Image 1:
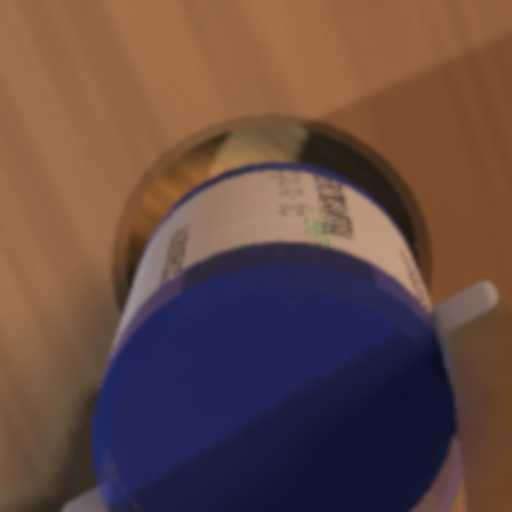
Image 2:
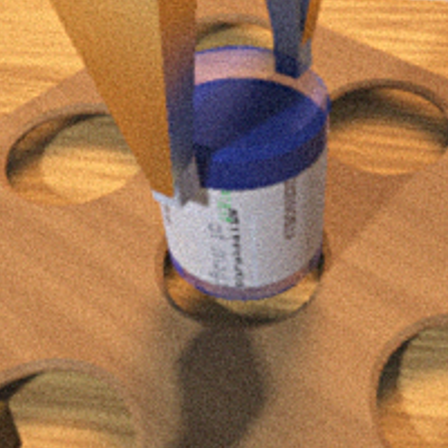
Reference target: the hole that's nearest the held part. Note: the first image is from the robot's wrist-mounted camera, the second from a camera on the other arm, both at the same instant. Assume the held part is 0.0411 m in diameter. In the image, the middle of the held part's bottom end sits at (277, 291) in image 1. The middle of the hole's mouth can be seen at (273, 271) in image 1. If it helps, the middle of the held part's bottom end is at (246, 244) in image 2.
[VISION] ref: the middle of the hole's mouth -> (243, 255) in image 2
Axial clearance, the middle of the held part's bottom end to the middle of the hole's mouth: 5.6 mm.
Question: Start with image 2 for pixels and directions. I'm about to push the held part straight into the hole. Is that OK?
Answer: Yes. It's lined up and straight, so guide it straight in.
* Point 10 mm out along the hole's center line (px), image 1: (270, 294)
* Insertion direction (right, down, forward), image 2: [0.01, 0.64, 0.77]
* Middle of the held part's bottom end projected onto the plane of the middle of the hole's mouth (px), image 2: (248, 257)
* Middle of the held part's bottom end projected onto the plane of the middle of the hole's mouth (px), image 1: (278, 278)
